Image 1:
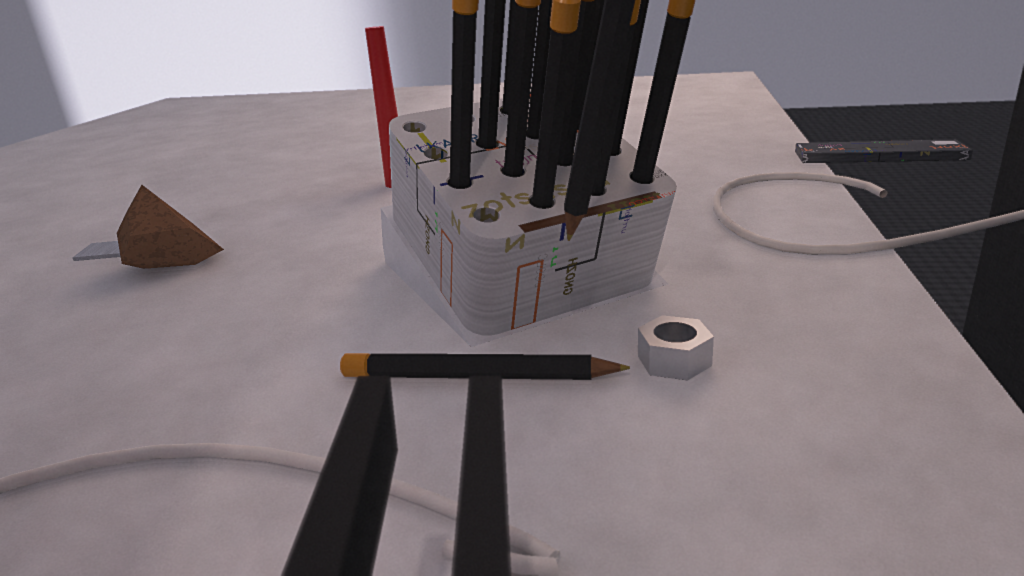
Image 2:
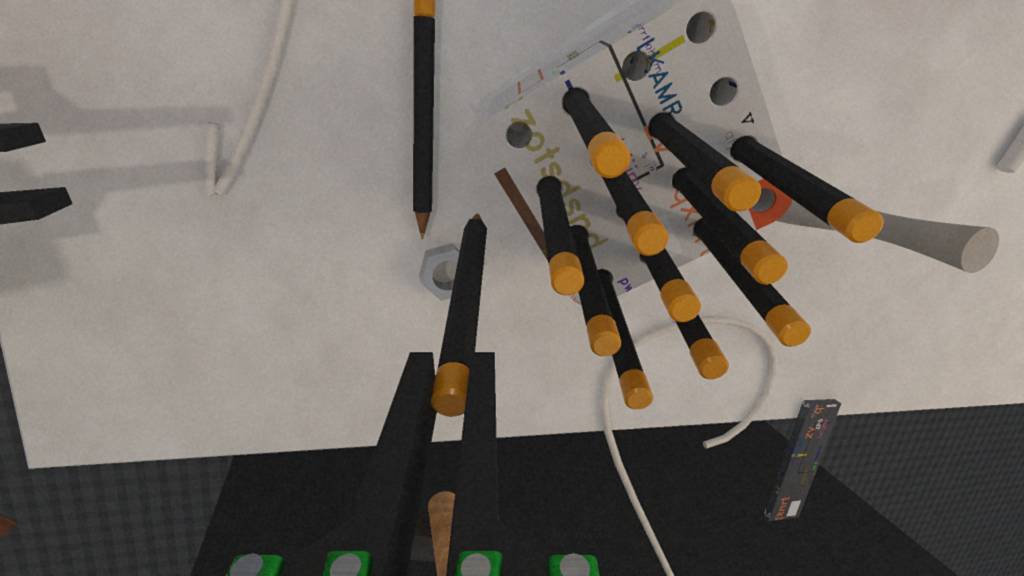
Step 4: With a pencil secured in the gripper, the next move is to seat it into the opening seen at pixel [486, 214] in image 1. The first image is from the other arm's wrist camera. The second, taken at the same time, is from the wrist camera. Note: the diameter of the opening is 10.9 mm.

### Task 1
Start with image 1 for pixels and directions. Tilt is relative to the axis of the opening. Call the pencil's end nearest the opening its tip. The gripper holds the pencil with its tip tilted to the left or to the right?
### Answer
The tip is tilted to the left.
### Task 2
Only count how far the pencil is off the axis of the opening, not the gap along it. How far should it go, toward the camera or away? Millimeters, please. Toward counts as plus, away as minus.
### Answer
-17.0 mm
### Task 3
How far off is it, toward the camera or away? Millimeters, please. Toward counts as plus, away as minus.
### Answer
+17.0 mm
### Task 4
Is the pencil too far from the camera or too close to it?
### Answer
Too close to the camera, by 17.0 mm.
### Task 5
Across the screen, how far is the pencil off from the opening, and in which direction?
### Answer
33.8 mm to the right
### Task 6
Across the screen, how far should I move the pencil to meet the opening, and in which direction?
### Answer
33.8 mm to the left
